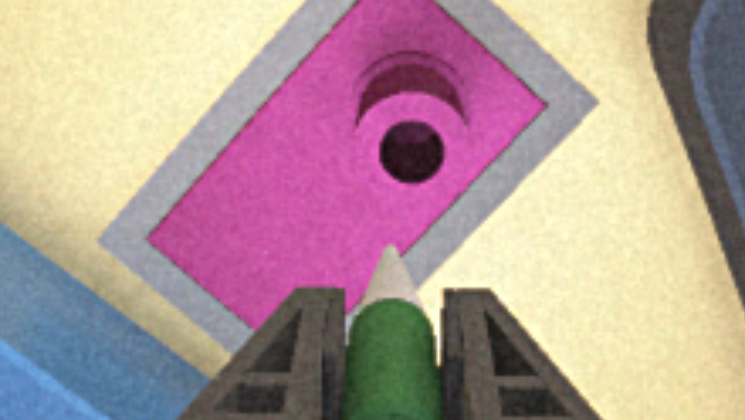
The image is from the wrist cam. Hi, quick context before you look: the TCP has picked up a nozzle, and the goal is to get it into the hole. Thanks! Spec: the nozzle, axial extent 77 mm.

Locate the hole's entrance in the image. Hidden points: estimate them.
[411, 152]

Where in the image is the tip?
[390, 252]

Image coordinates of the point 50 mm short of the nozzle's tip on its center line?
[392, 364]

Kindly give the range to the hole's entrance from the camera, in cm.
26.0 cm

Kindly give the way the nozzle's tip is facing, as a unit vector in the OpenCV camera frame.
[0.00, -0.39, 0.92]

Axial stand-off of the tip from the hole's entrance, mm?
Hard to tell when looking along the axis: roughly 30 to 57 mm. A side view would help.

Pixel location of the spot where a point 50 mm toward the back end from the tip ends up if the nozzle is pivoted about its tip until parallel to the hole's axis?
[388, 364]

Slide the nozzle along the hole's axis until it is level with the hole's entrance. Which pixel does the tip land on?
[392, 181]

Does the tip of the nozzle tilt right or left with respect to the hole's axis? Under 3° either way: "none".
none

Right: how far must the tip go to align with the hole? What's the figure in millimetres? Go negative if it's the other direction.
+3.7

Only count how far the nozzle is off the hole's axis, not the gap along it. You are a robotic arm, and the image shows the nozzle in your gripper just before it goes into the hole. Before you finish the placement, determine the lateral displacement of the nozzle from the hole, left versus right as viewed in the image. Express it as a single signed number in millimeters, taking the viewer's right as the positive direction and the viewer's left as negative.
-3.7 mm

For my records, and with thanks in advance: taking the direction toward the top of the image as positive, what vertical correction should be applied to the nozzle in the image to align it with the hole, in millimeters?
+5.7 mm

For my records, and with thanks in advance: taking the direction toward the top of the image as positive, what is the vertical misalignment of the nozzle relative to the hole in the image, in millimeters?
-5.7 mm

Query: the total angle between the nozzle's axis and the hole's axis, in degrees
1°
